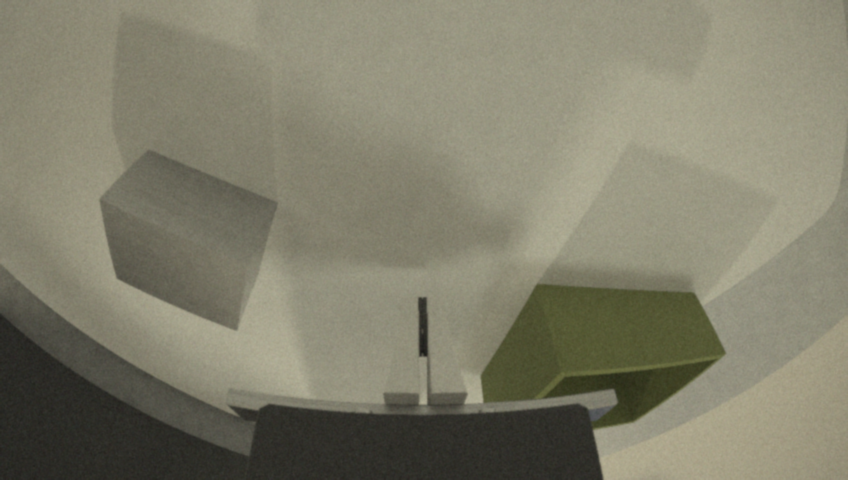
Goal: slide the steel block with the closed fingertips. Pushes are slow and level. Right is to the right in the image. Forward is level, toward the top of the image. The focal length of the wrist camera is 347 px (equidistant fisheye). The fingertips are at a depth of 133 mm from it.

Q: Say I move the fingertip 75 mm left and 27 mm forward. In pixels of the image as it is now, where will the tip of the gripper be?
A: (219, 250)

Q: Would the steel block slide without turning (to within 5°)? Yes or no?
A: Yes
